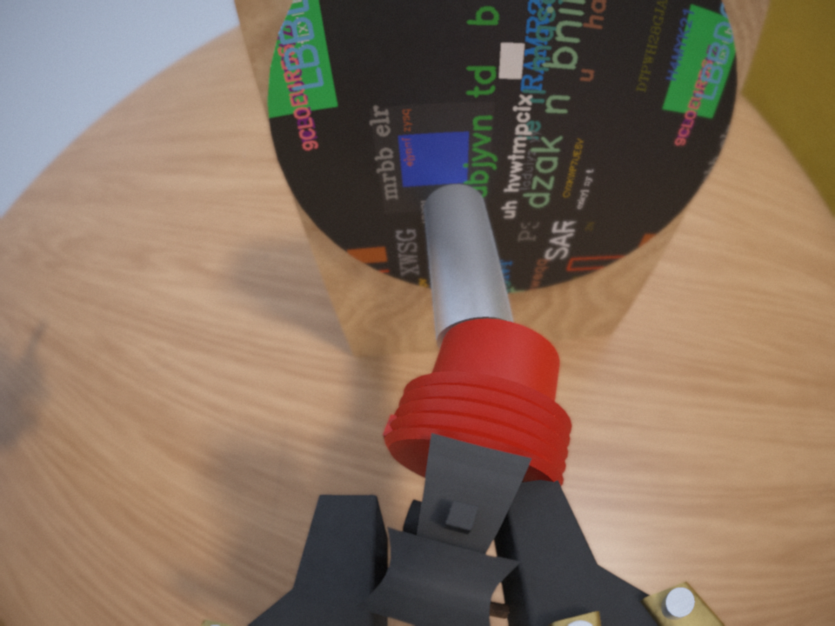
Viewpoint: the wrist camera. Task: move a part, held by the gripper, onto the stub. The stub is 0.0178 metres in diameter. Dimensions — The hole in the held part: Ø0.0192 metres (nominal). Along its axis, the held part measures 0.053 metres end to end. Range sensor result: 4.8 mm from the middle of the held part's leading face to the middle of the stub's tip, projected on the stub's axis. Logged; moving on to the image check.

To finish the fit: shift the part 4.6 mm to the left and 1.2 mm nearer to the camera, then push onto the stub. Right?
No. Tilt the part's rear end 20° to the right and 9° further from the camera, pivoting on its leading end. Then make that move, and slide it straight on.
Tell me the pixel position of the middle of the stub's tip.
(476, 338)
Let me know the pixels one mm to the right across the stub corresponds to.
4.5
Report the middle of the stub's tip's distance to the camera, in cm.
8.5 cm
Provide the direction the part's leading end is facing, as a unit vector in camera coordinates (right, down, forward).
[0.31, -0.73, 0.61]
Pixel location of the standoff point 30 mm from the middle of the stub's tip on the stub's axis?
(494, 474)
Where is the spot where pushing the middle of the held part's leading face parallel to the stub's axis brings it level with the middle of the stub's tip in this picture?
(497, 337)
